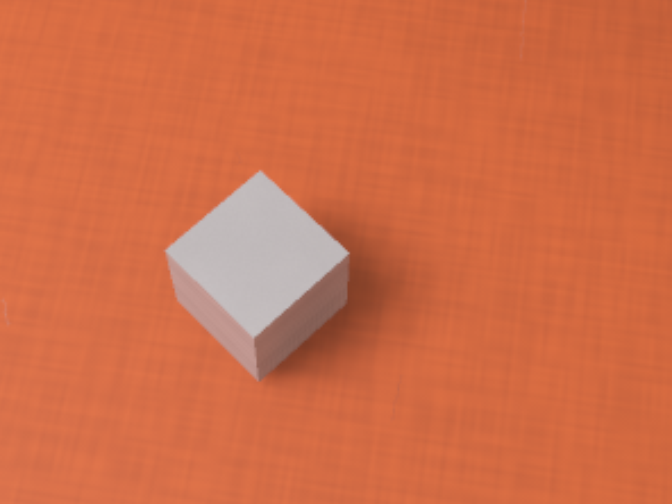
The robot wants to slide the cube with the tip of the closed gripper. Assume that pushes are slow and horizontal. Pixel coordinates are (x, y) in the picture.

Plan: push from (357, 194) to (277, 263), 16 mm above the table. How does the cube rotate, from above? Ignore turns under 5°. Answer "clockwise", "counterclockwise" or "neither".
neither
